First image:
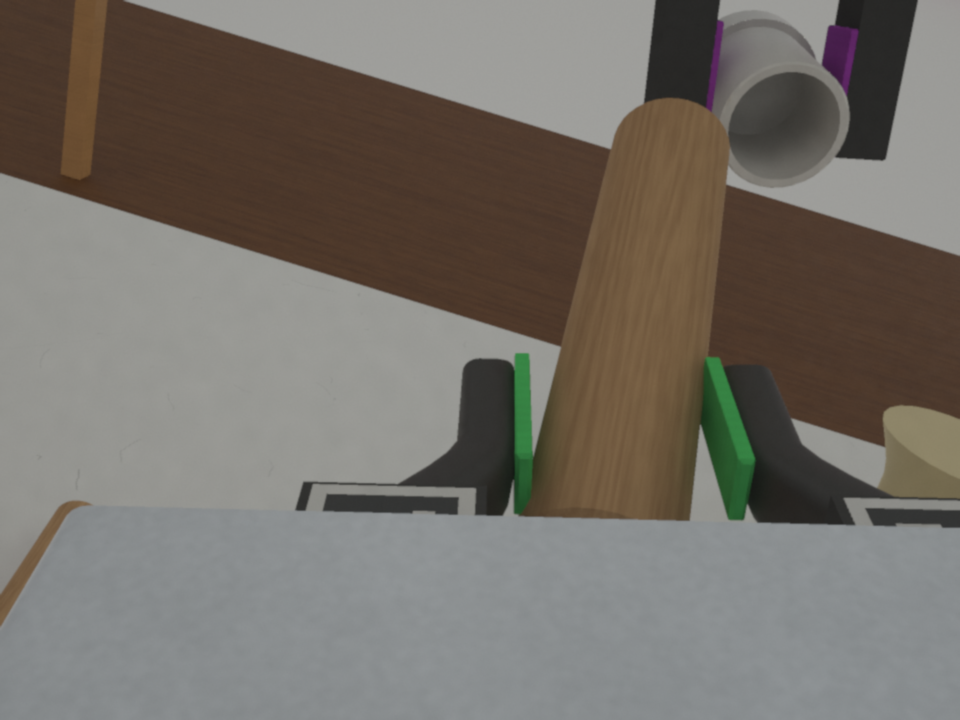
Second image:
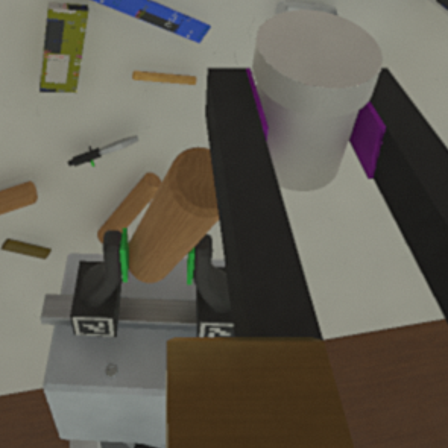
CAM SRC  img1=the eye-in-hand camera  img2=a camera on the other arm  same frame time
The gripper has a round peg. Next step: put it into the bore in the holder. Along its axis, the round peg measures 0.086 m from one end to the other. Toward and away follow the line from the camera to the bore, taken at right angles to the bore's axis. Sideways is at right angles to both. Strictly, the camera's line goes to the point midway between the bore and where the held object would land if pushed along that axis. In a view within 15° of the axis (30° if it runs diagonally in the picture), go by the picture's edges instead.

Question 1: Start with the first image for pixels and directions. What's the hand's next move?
Swing the round peg's tail end 18.2° to the right and 5.5° nearer to the camera, pivoting on its leading end. Shift the round peg 17 mm to the right and 13 mm further from the camera. Then guide it straight in.
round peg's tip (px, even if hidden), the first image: (671, 144)
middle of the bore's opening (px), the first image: (783, 127)
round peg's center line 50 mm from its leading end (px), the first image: (634, 349)
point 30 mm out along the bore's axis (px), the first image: (830, 188)
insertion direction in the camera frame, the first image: [0.03, -0.51, 0.86]
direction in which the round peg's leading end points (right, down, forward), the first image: [0.23, -0.70, 0.68]
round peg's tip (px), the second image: (205, 178)
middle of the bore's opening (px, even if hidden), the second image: (292, 152)
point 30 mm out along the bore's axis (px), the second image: (276, 220)
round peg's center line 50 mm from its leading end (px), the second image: (167, 231)
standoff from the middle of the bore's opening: 11 mm
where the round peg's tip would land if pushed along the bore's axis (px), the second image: (207, 150)
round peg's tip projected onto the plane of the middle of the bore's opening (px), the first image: (662, 123)
